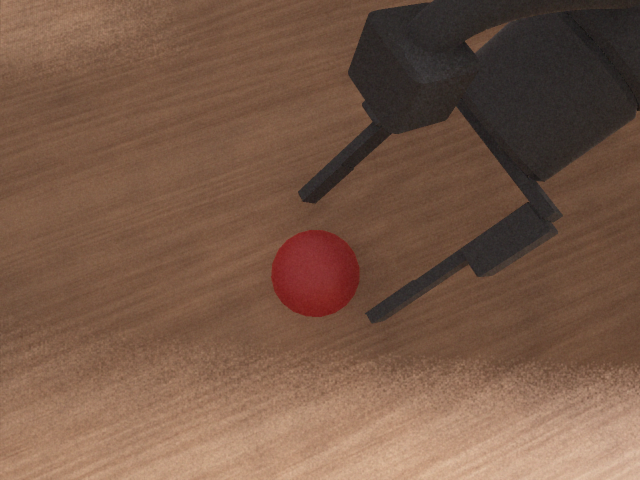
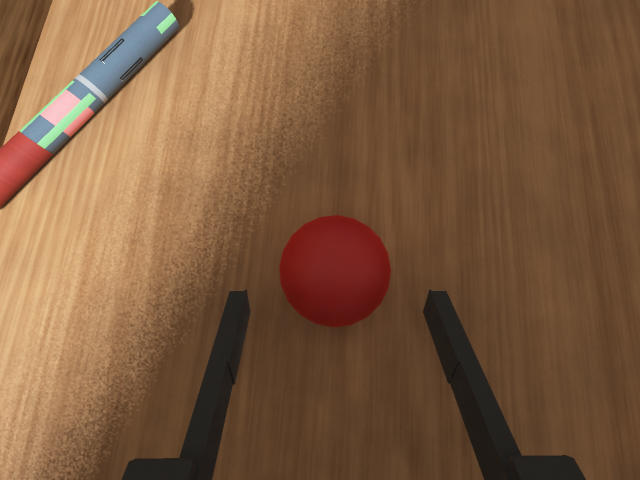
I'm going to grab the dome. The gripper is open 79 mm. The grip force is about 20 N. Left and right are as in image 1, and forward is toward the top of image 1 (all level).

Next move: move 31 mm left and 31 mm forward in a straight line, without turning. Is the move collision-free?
No.
